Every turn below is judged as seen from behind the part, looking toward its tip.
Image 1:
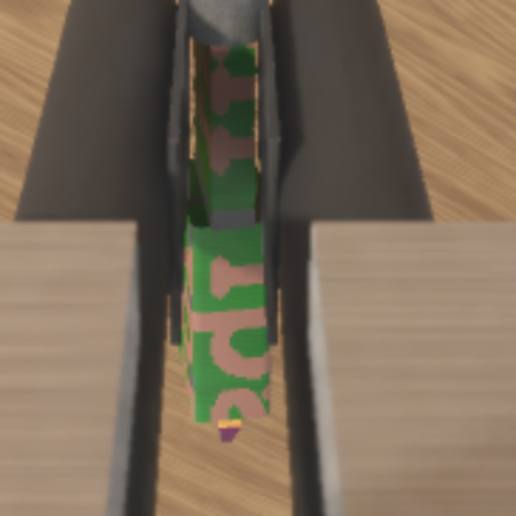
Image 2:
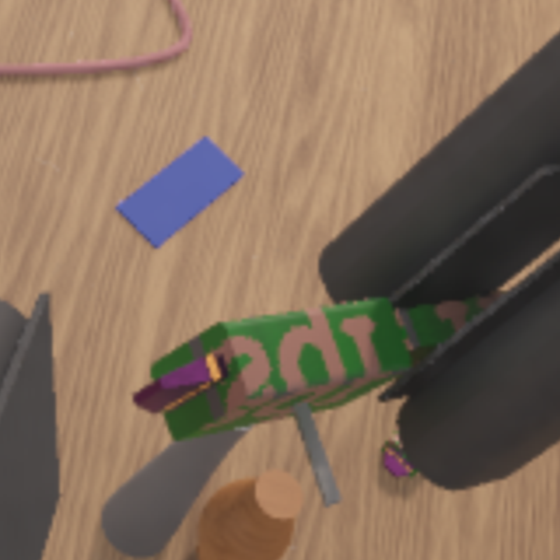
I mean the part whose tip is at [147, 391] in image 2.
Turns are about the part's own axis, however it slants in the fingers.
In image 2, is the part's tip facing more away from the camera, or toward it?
toward
